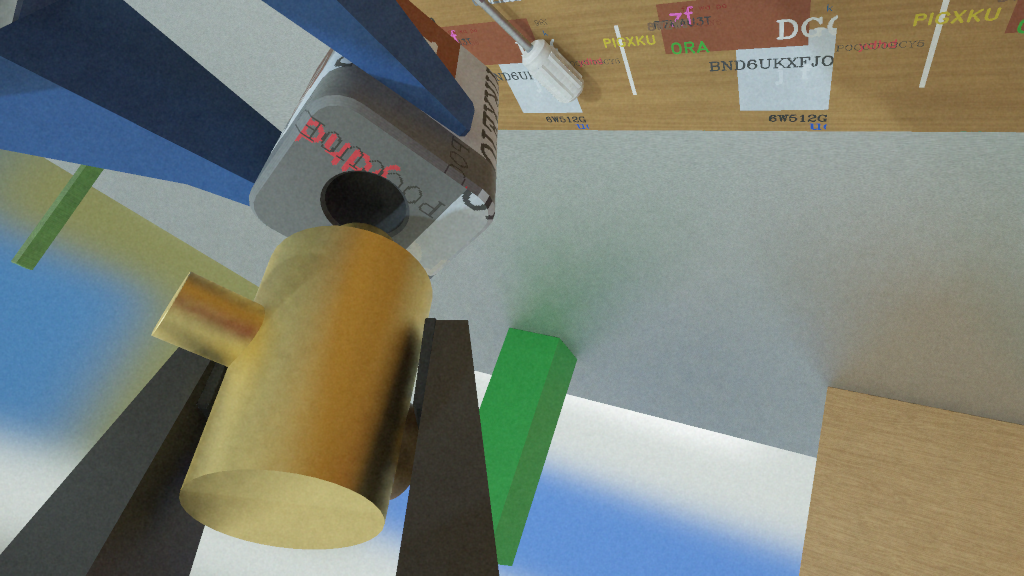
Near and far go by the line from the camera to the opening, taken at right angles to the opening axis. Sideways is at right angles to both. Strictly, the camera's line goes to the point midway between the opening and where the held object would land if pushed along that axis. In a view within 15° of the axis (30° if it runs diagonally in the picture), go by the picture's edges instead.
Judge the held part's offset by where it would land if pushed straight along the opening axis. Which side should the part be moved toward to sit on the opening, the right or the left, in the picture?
left
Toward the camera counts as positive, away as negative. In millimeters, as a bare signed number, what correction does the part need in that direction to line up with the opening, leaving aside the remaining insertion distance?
4.9
